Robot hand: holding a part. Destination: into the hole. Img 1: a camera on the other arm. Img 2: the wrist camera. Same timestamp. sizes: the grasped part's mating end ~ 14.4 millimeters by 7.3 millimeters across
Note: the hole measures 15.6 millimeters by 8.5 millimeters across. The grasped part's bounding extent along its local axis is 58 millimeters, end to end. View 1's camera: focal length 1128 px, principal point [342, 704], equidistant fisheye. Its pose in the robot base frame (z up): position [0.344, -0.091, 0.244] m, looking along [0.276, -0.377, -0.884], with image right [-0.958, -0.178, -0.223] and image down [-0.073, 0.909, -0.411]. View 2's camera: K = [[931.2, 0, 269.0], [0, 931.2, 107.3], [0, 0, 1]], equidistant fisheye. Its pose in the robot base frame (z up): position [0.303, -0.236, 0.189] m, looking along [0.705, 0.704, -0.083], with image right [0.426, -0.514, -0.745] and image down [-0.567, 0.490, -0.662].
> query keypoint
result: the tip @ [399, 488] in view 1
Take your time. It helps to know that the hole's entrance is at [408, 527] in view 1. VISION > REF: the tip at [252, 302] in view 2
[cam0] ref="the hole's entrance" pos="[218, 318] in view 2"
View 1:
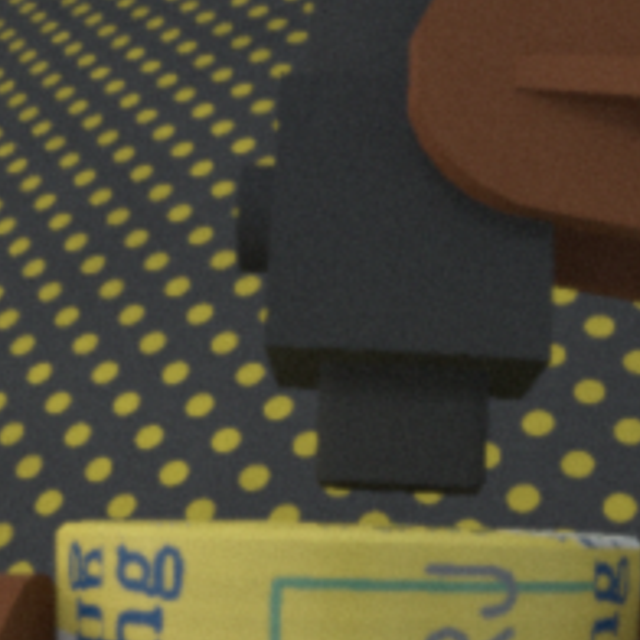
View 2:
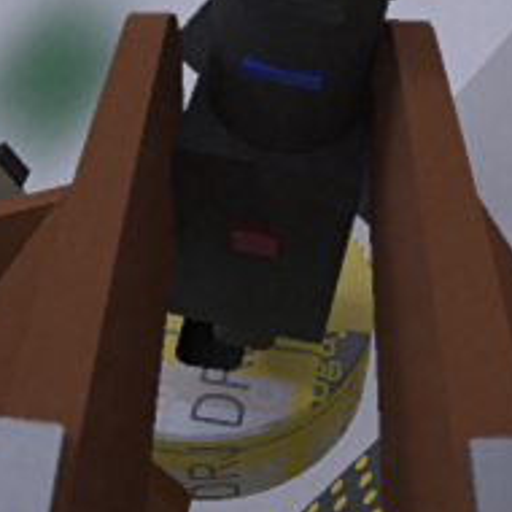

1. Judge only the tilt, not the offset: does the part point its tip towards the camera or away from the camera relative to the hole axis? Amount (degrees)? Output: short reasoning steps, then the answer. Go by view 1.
Tip at [399, 488]
30 mm back along its center line: [411, 165]
If it were straight, that would be at [407, 154]
The difference has a component of 9.4 px away from the camera
At about 3.35 px/mm, that's 9.4 / 3.35 = 2.8 mm
Its rear end leans asin(2.8 / 30) = 5° that way, so its tip points towards the camera
Answer: towards, 5 deg
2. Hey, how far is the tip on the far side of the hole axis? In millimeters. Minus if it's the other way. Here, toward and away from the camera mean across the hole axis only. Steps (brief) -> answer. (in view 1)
View 1: tip at [399, 488], hole at [408, 527]
View 2: tip at [252, 302], hole at [218, 318]
Let g be the gap along the axis, d the offset away from view 1's camera, and s the offset to the right in view 1
s ≈ -0.9 mm
In view 1 it looks 3.4 mm out along the axis: 1.0 g + 0.01 d = 3.4
In view 2 it looks 4.3 mm across the axis (right is positive): 0.96 d - 0.27 s = 4.3
Solving: g = 3.4 mm, d = 4.2 mm
Answer: 4.2
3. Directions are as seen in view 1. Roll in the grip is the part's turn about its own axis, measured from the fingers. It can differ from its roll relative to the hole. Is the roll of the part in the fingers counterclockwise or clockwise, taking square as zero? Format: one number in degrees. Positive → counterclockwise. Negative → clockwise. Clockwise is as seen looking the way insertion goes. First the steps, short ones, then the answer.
Across its tip, its midline runs from [319, 484] to [478, 492]
Square in the fingers, that would run from [319, 483] to [476, 493]
So it's rolled about 8° clockwise
Answer: -8
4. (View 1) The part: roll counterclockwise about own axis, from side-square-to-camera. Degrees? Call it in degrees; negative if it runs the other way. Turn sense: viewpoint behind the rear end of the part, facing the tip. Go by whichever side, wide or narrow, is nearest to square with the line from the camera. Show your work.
Across its tip, its midline runs from [319, 484] to [478, 492]
Square to the camera, that would run from [319, 485] to [478, 492]
So it's rolled about 2° counterclockwise
Answer: 2
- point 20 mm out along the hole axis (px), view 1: [414, 289]
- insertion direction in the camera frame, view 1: [-0.03, 0.98, 0.17]
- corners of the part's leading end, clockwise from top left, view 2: [235, 255], [289, 266], [271, 353], [213, 341]
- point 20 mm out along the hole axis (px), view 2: [214, 206]
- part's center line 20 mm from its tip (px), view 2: [270, 190]
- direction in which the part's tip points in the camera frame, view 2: [-0.11, 0.75, 0.65]
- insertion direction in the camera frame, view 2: [-0.02, 0.77, 0.63]
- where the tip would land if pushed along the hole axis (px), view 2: [252, 319]
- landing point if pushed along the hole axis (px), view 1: [398, 526]
